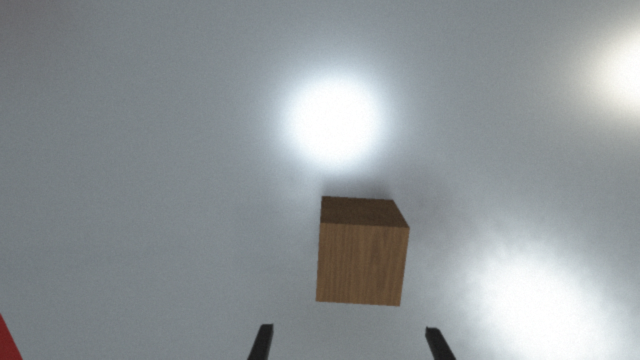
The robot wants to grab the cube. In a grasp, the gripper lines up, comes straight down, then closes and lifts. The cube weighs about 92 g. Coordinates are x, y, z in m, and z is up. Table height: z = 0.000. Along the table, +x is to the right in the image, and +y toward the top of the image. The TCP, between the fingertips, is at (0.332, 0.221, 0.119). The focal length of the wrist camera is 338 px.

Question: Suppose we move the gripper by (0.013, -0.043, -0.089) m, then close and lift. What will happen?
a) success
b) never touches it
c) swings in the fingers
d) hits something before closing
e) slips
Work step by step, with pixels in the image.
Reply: Open fingertips: (313, 294) and (403, 296)
Their height above the table: 0.030 m
Way in: clear.
Between the pads: nothing. They close 0.006 m to the side of it.
Answer: b
